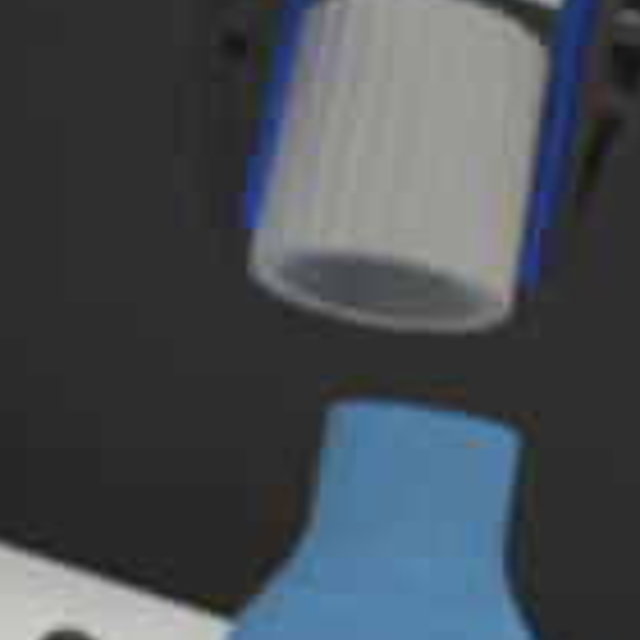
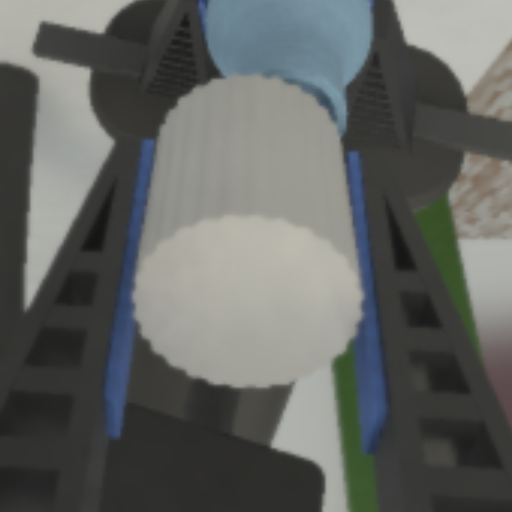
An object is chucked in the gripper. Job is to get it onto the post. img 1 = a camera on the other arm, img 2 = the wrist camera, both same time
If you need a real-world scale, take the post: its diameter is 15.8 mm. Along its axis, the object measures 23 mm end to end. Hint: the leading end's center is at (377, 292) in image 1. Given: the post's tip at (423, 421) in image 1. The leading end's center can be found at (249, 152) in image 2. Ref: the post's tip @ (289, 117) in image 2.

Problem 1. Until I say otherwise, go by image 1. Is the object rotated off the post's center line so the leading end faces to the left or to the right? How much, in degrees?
Left, 1°

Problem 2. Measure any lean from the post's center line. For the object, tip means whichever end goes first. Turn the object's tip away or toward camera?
away

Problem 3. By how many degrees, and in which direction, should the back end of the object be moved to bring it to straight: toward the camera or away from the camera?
2°, toward the camera
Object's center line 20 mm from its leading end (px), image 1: (417, 80)
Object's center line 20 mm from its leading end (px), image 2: (247, 284)
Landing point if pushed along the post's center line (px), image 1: (357, 414)
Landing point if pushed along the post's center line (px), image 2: (251, 96)
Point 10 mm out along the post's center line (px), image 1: (442, 305)

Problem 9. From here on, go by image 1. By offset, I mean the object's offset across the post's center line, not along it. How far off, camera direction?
2.5 mm too far from the camera.

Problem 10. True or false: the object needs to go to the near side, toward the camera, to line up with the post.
True
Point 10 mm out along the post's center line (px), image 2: (289, 170)
